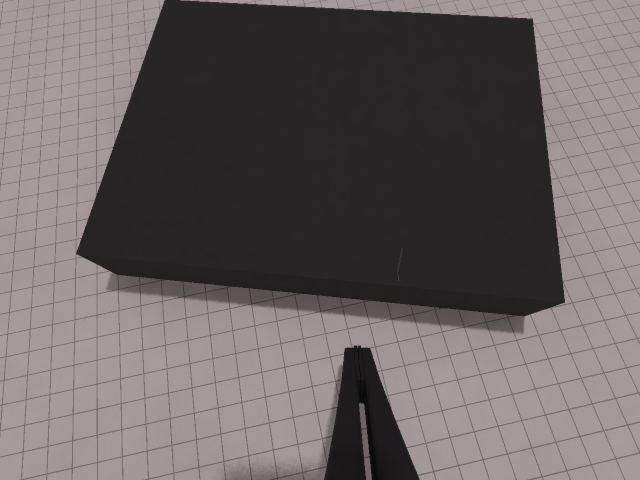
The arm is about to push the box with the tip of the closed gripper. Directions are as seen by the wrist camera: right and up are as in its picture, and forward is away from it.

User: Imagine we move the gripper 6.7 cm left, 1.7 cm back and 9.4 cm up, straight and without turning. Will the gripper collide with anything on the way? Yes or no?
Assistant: No

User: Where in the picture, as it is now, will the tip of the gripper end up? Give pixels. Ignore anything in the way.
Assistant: (171, 105)
